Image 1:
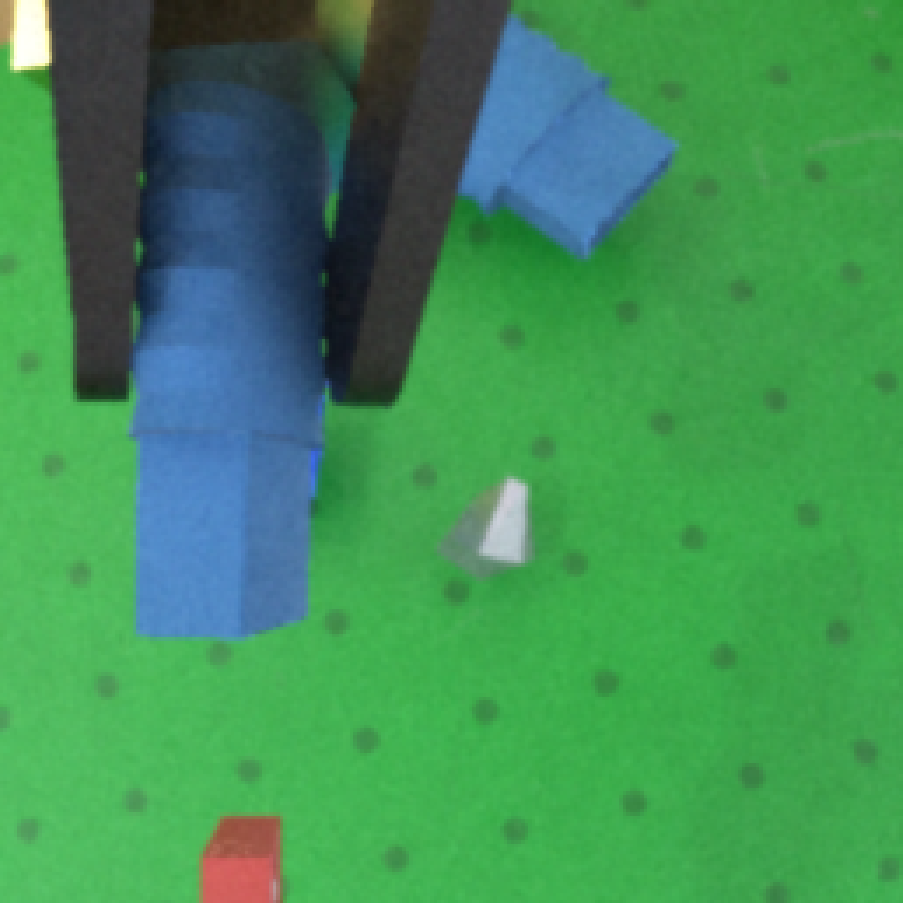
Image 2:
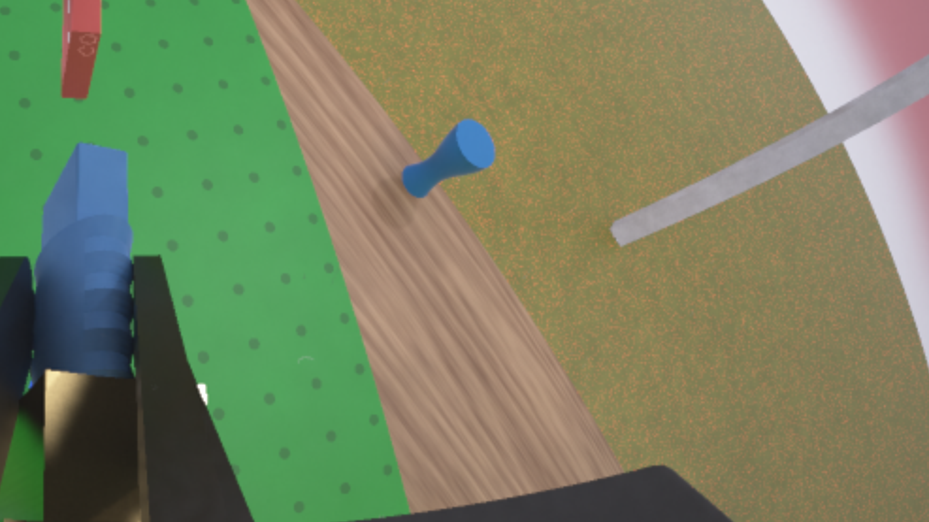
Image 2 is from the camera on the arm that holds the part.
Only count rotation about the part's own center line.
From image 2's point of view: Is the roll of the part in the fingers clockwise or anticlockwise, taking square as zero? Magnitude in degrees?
clockwise, 21°
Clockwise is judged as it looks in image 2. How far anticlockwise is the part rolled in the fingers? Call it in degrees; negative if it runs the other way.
-21
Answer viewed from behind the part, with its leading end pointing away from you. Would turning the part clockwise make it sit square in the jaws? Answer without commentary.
no
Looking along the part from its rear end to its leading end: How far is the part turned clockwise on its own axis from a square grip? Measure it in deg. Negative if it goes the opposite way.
21
